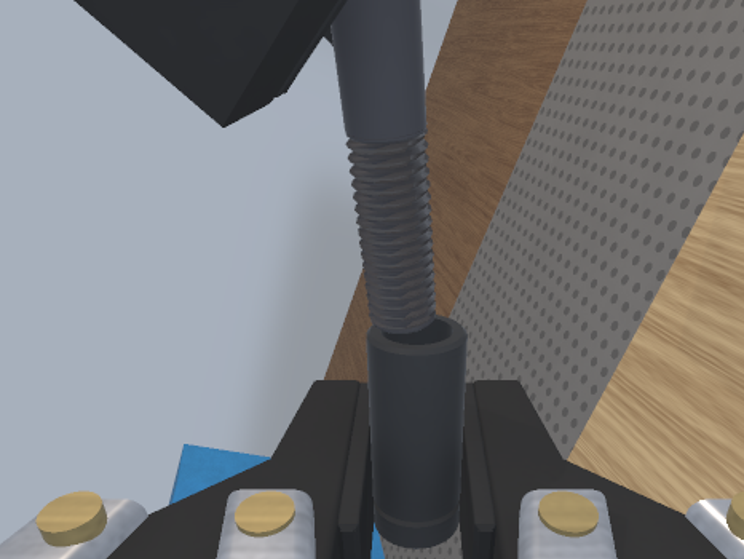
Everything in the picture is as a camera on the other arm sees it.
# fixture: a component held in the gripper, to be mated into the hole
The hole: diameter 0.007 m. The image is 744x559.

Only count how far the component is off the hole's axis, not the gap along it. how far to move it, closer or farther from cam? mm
farther, 3.4 mm
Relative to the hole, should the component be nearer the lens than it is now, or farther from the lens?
Farther
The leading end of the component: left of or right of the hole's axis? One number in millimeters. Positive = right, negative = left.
-1.2
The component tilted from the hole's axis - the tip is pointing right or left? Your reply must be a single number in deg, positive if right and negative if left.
4
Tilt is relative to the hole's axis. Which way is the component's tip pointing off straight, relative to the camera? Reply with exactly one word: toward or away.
away
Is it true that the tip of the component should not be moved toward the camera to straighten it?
No
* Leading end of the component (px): (403, 316)
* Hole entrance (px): (416, 329)
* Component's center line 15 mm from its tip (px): (386, 138)
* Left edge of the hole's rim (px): (380, 330)
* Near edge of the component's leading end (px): (403, 335)
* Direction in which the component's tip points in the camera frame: [0.06, 0.78, 0.63]
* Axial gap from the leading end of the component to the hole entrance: 2.7 mm
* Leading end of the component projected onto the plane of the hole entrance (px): (403, 344)
